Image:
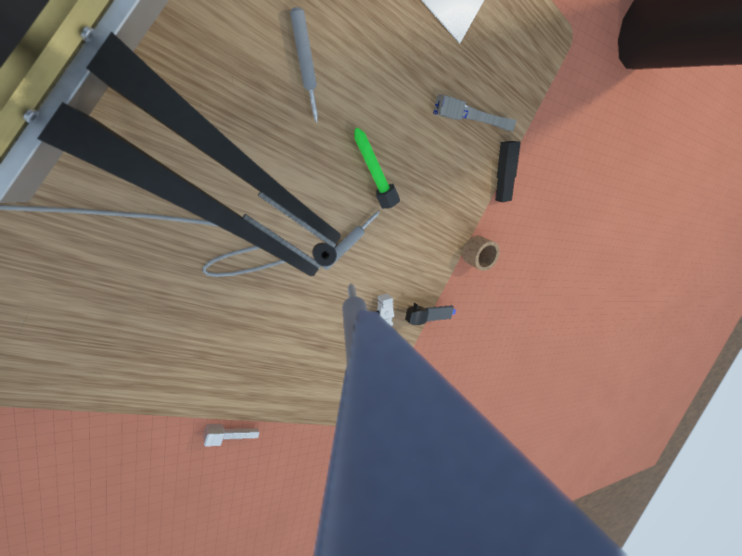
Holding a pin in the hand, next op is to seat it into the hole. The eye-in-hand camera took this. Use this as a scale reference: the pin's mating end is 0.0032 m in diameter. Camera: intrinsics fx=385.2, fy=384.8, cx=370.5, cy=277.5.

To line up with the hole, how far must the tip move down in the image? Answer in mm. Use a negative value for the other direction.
-11.5
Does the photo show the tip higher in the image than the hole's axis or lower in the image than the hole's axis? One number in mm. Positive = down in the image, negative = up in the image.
+11.5
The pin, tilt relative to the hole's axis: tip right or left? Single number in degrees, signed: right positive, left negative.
+4
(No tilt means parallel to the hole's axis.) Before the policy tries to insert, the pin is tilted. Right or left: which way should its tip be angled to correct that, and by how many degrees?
Left, 4 degrees
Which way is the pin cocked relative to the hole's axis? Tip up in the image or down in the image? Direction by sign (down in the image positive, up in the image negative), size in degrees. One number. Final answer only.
-15
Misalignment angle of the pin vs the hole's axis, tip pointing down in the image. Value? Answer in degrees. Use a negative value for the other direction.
-15
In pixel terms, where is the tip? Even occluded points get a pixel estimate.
(350, 283)
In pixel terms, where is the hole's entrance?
(325, 255)
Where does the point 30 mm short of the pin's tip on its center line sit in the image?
(355, 316)
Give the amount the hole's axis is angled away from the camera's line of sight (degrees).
5 degrees
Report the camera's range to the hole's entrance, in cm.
16.9 cm
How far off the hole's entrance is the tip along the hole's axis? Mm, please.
Can't tell exactly when looking along the axis: roughly 0 to 18 mm. A look from the side would help.
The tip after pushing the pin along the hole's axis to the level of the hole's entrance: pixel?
(348, 280)
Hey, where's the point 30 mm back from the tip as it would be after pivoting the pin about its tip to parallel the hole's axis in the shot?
(362, 294)
